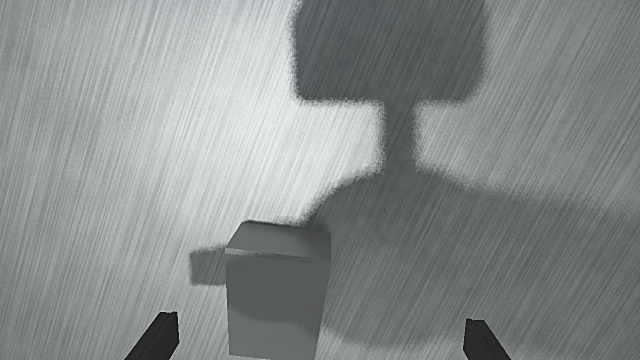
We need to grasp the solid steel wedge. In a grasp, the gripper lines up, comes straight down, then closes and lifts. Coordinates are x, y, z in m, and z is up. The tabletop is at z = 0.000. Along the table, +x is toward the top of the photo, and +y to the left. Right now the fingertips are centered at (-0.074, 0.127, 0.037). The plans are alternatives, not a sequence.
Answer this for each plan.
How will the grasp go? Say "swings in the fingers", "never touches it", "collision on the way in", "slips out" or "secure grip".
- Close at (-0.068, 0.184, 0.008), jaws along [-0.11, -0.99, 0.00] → collision on the way in
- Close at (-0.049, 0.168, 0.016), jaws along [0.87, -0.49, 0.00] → never touches it
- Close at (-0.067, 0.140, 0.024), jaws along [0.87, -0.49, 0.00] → slips out
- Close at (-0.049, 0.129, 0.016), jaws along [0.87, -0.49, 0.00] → slips out
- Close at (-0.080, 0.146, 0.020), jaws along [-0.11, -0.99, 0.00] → never touches it
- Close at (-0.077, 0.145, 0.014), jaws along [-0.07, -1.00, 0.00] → secure grip
